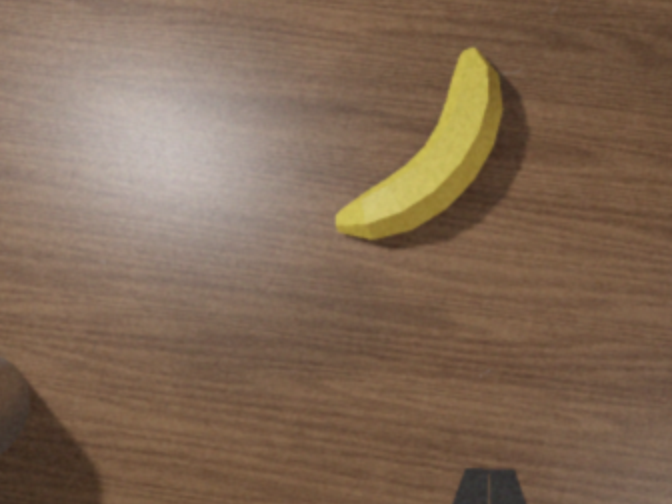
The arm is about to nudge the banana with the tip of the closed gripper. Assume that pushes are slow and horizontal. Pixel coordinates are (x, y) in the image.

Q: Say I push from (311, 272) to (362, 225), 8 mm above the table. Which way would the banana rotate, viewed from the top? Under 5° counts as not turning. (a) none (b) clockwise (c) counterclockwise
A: a
